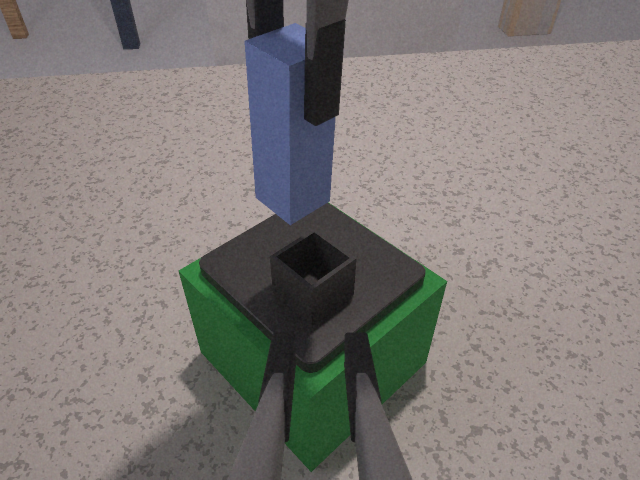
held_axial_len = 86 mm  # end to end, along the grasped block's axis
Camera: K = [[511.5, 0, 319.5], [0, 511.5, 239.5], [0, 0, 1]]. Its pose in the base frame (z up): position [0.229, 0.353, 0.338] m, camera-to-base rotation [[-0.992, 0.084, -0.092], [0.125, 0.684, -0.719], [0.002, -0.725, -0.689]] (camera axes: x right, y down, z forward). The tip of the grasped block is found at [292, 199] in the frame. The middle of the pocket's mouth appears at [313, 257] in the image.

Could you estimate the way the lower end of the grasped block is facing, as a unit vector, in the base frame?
[0.03, -0.04, -1.00]
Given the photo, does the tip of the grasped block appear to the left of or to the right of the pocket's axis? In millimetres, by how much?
10 mm left
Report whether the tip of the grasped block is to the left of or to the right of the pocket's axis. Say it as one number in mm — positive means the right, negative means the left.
-10
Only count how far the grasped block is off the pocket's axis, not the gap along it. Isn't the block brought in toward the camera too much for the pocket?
No
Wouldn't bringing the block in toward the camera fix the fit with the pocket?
Yes
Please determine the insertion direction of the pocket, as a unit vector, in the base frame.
[0.00, 0.00, -1.00]
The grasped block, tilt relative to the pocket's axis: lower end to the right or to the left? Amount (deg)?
2° left
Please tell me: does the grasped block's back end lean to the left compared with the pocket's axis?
No
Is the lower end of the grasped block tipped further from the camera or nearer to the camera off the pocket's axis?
Further
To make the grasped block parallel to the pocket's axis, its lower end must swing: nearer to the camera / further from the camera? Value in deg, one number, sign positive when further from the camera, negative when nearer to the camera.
-2
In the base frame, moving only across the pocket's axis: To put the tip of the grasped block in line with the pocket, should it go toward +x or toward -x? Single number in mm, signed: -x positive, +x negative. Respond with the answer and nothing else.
9
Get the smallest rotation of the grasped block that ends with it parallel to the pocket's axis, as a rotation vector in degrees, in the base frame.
[2, 2, 0]
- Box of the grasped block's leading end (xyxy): [255, 176, 329, 225]
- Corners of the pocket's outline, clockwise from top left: [276, 256], [314, 232], [349, 258], [311, 285]
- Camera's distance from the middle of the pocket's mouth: 28.6 cm
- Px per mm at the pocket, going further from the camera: 1.3
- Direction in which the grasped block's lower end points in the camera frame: [-0.04, 0.70, 0.72]
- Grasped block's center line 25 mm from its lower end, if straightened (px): [291, 160]
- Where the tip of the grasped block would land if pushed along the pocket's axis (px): [294, 242]
